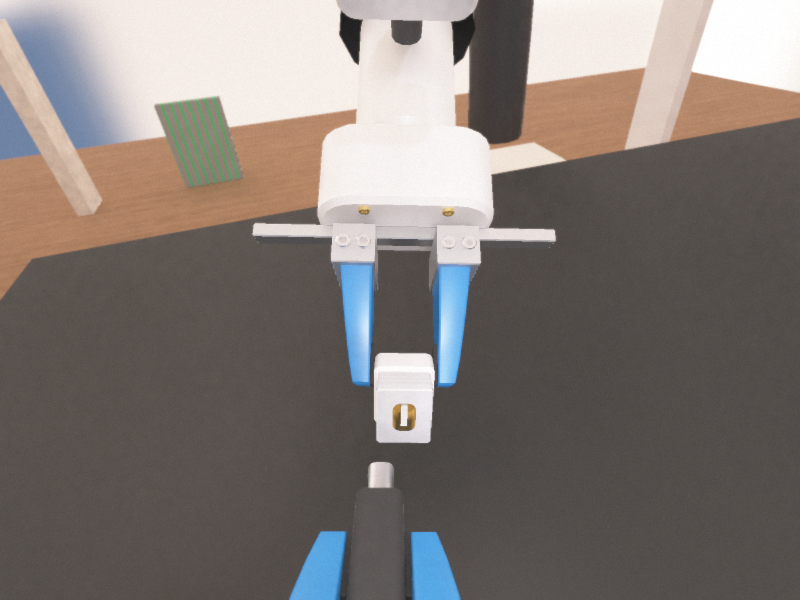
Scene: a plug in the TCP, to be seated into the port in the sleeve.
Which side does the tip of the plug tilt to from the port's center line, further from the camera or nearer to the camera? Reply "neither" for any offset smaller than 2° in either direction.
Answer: neither
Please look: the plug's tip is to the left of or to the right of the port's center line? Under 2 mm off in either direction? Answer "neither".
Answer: left
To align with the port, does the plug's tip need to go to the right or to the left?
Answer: right
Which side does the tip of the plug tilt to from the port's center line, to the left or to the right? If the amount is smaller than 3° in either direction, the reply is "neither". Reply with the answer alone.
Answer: neither
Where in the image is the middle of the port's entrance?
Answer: [404, 417]
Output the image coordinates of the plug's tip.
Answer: [381, 476]
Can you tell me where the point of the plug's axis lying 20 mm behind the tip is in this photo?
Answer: [378, 535]
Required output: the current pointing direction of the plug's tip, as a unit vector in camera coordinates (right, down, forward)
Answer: [-0.01, -0.40, 0.92]
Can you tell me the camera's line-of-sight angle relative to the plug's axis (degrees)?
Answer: 46
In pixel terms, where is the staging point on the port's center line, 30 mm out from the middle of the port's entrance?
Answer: [406, 482]
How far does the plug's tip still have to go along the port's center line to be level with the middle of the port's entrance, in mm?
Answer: 28 mm
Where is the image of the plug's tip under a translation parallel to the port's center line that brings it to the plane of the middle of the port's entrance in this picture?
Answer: [383, 417]
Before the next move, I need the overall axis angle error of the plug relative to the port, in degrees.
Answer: 0
